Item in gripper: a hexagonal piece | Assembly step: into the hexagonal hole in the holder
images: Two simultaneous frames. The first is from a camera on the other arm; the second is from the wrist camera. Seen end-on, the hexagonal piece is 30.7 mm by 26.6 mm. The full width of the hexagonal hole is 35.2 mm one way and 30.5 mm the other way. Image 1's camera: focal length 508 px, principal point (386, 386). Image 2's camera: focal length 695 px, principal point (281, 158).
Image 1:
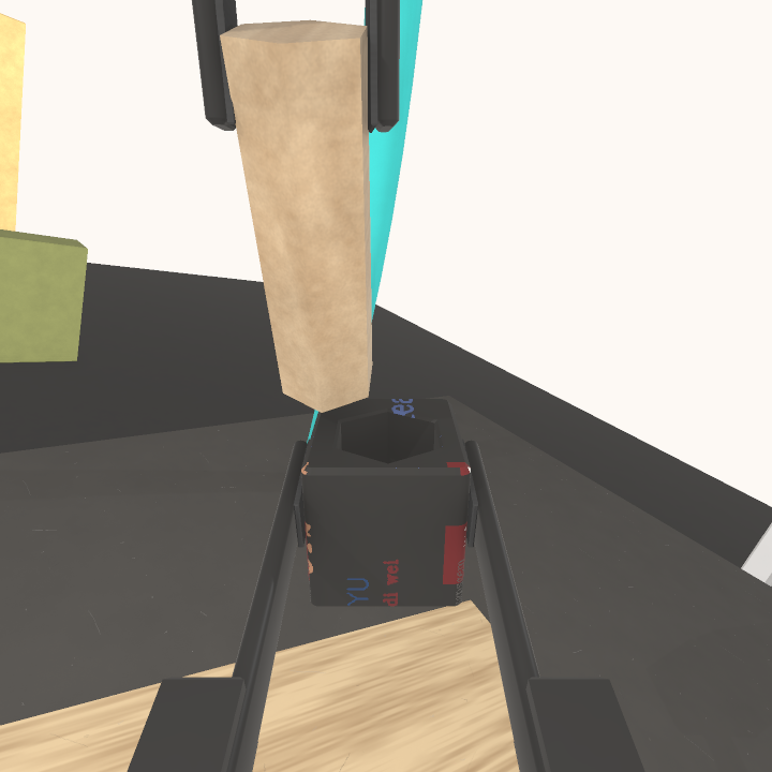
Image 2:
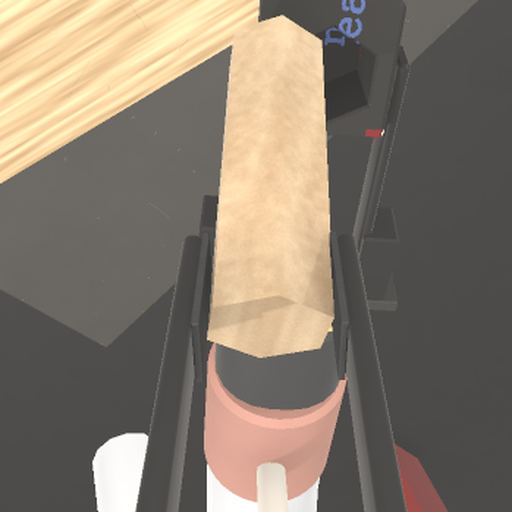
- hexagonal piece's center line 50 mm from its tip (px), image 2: (272, 181)
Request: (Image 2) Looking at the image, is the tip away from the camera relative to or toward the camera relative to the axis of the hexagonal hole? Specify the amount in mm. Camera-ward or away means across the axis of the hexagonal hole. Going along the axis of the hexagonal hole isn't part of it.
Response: toward, 15.7 mm
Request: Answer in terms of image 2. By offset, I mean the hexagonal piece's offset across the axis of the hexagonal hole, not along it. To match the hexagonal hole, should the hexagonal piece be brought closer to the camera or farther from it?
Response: Farther
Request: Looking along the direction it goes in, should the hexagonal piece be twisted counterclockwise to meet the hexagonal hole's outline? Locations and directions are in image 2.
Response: Yes.
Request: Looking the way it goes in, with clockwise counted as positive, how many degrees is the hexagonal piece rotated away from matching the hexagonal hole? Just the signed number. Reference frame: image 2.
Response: +3
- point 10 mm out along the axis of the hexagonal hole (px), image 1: (387, 403)
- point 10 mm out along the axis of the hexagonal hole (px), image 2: (329, 90)
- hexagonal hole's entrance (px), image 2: (327, 78)
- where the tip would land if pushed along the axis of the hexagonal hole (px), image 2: (274, 39)
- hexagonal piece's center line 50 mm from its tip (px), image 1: (315, 231)
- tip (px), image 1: (329, 378)
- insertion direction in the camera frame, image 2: [-0.02, -0.49, 0.87]
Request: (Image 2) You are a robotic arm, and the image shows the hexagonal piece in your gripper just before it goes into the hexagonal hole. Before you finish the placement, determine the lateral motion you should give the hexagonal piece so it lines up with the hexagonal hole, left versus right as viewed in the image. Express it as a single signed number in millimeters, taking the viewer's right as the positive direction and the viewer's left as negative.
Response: +15.8 mm
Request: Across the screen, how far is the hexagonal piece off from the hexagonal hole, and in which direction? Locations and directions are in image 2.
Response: 15.8 mm to the left
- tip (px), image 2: (274, 54)
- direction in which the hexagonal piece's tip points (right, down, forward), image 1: [-0.01, 0.74, 0.67]
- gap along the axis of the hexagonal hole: 13.3 mm
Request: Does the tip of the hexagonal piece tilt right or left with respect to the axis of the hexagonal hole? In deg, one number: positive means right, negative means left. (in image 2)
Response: 4
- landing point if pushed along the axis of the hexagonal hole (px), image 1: (330, 416)
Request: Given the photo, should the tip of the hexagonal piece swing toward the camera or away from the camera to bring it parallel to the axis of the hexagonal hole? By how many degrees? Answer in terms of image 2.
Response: away, 20°
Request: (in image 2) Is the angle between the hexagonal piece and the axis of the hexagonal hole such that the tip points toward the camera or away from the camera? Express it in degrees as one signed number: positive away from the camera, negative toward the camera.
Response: -20
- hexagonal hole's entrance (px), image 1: (387, 432)
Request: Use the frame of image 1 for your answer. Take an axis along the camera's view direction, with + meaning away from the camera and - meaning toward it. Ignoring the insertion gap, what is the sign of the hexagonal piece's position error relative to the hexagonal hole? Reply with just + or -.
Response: +
